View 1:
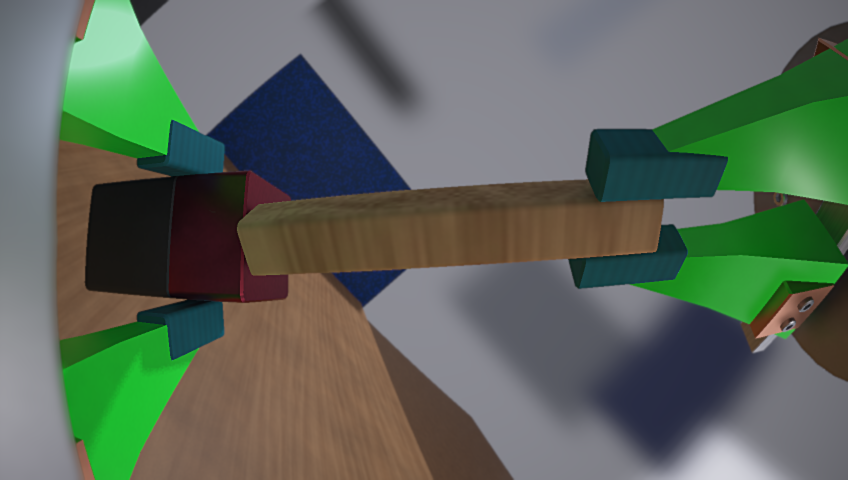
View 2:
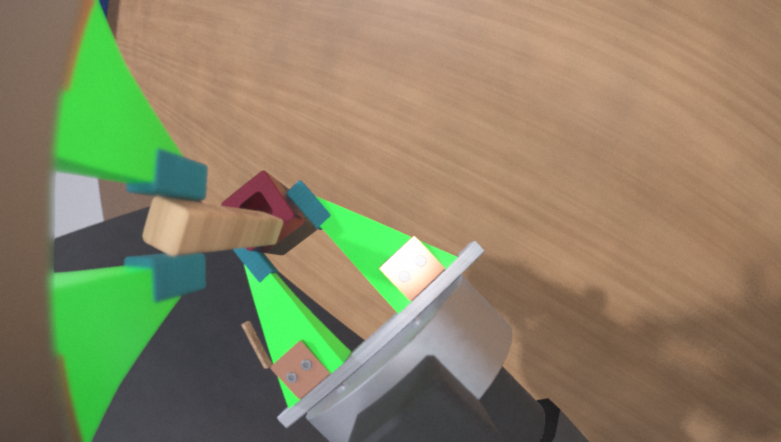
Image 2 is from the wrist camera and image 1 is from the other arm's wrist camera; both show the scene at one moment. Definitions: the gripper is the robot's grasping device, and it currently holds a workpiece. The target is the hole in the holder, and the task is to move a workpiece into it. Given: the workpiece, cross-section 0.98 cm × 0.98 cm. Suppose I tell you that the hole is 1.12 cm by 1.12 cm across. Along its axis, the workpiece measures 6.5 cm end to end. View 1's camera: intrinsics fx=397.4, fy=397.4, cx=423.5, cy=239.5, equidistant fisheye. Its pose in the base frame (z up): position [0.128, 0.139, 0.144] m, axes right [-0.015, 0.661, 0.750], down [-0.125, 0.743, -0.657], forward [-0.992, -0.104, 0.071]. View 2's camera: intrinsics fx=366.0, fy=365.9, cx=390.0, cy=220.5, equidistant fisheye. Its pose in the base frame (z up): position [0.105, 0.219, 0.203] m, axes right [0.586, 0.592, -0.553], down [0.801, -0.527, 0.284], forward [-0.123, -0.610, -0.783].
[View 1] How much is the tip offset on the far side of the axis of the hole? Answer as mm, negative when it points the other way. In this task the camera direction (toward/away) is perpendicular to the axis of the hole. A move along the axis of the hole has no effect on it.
-9.2
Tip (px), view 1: [256, 239]
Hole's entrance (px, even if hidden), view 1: [269, 241]
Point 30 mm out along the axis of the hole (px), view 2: [218, 193]
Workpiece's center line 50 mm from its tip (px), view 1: [561, 218]
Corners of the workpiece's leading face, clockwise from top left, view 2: [260, 210], [284, 220], [275, 245], [252, 236]
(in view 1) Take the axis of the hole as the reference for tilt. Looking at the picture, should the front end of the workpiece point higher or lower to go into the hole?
higher
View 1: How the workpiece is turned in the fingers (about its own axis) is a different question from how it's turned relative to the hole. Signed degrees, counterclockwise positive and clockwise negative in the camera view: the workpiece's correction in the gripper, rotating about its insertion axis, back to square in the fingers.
19°
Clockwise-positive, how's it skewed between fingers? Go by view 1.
+19°
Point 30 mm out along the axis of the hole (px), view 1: [425, 241]
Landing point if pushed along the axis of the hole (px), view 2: [269, 228]
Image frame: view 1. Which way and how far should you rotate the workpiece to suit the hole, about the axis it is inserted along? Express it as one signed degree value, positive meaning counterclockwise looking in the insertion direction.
-33°
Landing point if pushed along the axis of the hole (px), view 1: [249, 239]
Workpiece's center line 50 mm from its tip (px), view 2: [199, 226]
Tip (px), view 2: [267, 228]
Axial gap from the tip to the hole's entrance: 1.4 mm
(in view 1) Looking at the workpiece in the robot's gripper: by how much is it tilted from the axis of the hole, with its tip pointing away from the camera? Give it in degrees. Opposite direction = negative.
5
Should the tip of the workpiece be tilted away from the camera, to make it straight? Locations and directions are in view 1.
No
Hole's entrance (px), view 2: [255, 209]
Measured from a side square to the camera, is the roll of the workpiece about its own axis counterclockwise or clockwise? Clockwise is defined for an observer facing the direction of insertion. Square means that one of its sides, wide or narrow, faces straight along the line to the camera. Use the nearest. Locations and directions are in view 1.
Counterclockwise
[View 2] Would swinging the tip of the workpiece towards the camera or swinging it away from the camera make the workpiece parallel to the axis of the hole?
Towards
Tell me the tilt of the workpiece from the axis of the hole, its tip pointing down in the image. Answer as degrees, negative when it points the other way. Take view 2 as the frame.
-6
